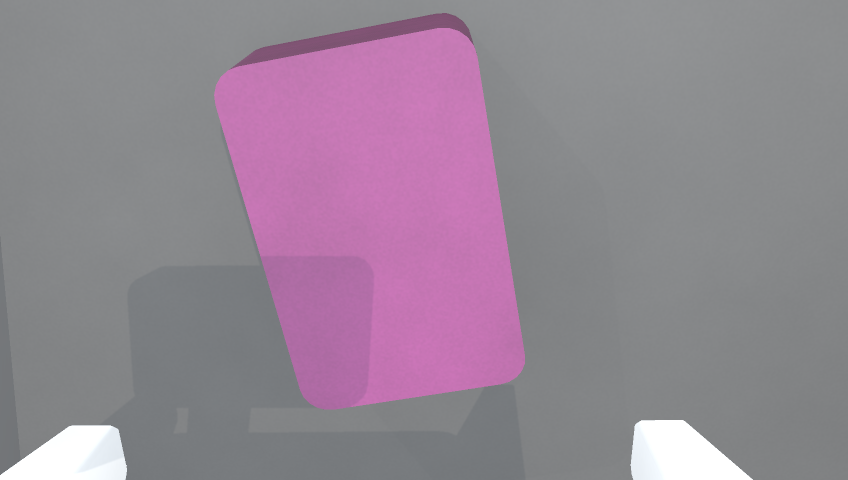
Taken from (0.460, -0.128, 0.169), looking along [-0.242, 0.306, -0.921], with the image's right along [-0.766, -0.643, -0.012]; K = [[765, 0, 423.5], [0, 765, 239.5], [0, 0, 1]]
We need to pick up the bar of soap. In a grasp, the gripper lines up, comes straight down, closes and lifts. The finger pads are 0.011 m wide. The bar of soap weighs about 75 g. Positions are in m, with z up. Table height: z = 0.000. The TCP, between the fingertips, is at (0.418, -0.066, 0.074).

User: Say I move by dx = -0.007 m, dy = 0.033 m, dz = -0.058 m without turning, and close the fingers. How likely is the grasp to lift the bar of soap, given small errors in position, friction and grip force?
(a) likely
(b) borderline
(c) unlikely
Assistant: c
